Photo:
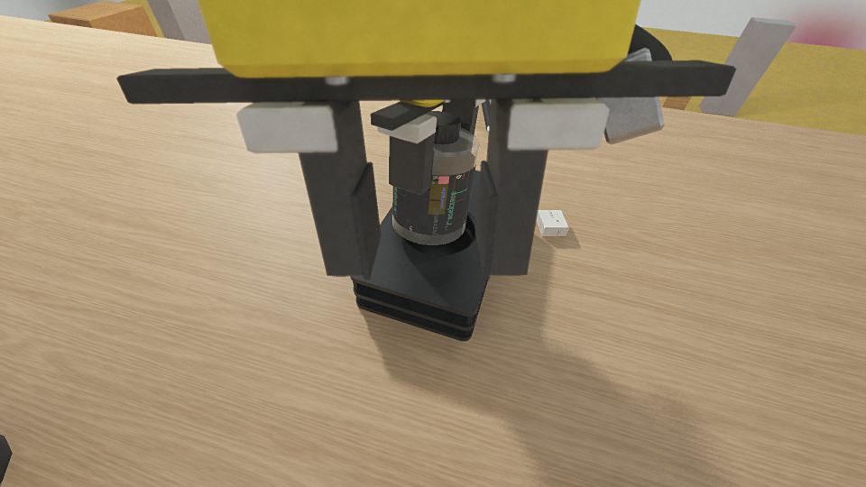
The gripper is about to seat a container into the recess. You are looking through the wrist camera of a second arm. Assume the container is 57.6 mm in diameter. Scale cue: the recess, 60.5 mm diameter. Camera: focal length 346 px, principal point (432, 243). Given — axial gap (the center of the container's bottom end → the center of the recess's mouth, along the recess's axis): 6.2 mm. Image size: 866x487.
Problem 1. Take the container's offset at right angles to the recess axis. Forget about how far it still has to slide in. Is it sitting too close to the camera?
Yes
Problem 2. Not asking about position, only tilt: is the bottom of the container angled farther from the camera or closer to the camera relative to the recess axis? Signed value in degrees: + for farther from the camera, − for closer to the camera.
-9
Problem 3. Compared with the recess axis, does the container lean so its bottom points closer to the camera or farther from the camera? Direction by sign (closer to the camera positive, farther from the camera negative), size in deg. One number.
9
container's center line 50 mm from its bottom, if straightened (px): (429, 171)
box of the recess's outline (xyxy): [401, 202, 475, 253]
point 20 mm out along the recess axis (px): (439, 207)
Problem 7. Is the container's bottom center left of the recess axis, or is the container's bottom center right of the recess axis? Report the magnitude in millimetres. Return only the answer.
left, 8 mm
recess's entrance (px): (438, 226)
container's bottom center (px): (428, 224)
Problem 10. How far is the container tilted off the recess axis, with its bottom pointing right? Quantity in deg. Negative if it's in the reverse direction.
-3
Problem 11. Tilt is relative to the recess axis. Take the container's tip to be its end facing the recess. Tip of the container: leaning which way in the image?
Left
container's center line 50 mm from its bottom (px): (434, 166)
